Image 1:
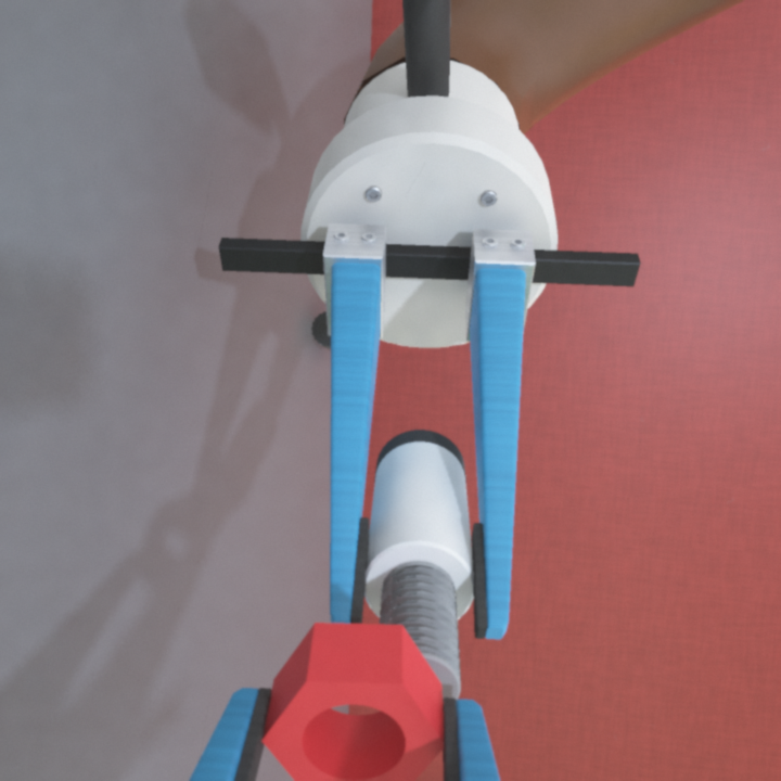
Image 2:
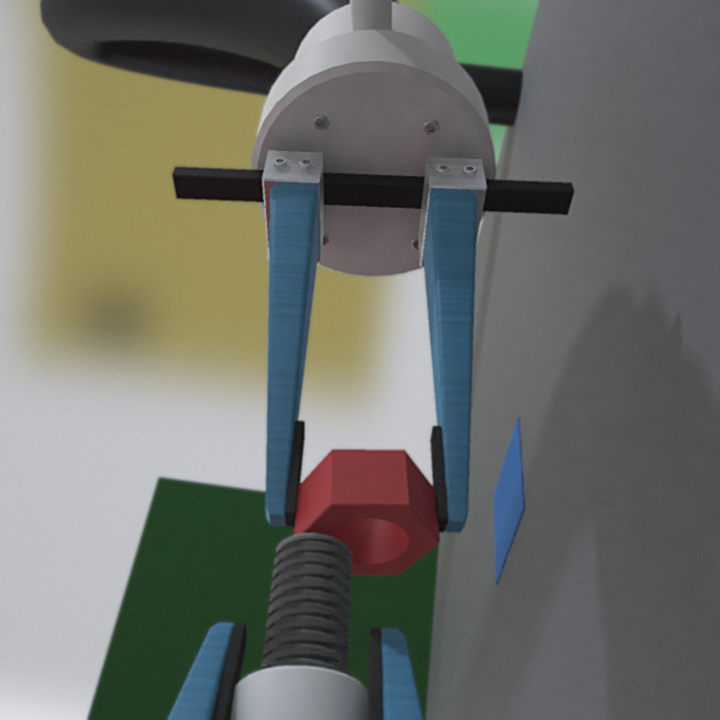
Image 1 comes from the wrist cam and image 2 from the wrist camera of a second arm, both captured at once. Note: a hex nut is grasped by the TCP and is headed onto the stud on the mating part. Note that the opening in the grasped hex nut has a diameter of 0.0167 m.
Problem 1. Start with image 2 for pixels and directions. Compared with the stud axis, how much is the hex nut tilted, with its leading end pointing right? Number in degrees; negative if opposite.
+2
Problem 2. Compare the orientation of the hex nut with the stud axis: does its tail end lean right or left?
left
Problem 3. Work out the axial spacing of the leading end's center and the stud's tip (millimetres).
1.3
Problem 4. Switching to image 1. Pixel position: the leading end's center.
(357,680)
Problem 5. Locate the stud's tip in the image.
(417,688)
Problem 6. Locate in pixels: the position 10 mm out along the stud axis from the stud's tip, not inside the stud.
(417,733)
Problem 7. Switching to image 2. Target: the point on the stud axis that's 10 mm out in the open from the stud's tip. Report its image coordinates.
(317,511)
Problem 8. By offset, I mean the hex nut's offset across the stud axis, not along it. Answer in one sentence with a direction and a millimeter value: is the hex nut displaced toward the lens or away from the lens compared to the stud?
It is displaced 2.7 mm toward the lens.
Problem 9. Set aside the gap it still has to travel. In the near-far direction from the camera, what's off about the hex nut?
It's too near the camera.
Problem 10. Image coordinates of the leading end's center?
(367,542)
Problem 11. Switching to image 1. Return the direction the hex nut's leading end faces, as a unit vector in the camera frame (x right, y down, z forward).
[0.01, -0.40, 0.91]
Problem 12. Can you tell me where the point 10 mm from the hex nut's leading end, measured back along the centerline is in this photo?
(355,725)
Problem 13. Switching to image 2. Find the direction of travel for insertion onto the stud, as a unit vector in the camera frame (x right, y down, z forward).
[-0.02, 0.68, -0.73]
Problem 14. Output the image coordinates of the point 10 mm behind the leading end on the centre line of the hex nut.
(366,501)
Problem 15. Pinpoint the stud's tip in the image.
(314,552)
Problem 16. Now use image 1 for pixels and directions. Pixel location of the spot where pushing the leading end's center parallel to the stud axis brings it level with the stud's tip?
(358,674)
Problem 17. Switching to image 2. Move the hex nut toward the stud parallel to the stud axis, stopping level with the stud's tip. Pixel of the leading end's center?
(367,547)
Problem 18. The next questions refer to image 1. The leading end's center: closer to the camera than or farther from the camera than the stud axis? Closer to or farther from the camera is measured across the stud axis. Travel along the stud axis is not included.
closer
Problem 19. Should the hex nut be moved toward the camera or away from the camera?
away from the camera
